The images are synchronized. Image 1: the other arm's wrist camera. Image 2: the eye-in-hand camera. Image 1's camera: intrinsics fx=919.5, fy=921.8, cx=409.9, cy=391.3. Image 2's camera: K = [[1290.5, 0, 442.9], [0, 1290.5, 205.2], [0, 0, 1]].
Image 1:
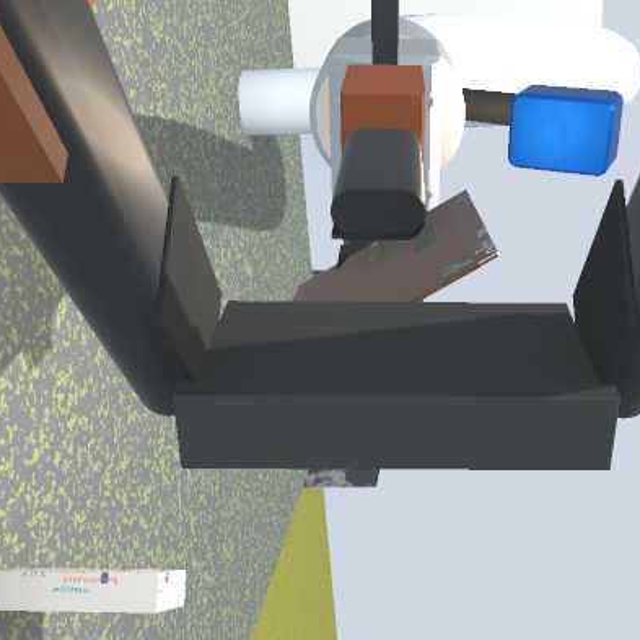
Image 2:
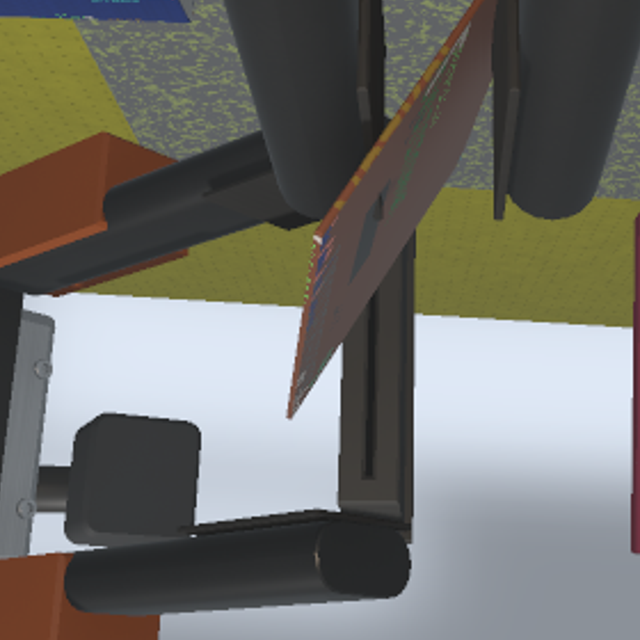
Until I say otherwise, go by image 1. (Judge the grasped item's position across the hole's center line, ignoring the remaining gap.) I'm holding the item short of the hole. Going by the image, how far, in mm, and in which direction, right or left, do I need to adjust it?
4 mm, right

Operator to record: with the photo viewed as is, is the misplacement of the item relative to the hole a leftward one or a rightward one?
Leftward

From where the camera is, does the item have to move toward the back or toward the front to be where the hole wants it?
front

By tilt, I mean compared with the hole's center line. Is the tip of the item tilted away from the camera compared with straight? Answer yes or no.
no

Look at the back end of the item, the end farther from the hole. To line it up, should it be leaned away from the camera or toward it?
Toward it
